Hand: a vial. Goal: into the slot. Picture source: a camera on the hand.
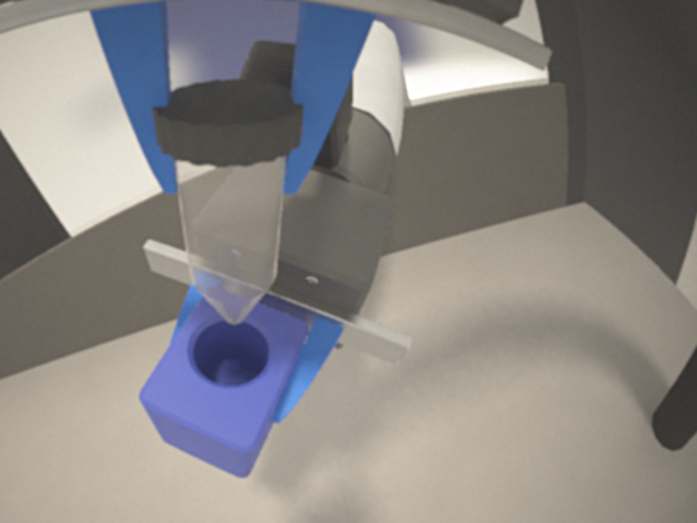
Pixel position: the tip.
(234, 316)

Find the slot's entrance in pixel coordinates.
(231, 348)

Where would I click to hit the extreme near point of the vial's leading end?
(234, 324)

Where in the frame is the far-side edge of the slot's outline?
(231, 316)

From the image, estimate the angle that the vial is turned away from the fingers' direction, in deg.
3°

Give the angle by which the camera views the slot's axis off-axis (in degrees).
31°

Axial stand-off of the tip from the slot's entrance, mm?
12.0 mm

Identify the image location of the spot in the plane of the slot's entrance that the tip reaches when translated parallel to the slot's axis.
(234, 335)

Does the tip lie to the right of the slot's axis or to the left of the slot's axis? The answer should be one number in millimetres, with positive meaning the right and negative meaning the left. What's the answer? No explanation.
1.2

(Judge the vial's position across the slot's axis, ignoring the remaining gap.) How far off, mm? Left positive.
-1.2 mm

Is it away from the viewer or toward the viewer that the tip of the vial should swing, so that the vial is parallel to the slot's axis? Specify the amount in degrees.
away, 2°

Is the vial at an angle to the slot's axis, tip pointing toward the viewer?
yes

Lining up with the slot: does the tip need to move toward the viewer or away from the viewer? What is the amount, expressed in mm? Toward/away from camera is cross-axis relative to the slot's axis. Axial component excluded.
toward, 6.0 mm

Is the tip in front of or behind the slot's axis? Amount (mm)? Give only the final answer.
behind, 6.0 mm

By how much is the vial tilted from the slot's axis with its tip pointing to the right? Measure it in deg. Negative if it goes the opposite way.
2

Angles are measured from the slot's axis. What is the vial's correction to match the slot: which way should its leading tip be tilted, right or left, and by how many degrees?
Left, 2 degrees

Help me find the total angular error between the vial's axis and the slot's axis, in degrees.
3°
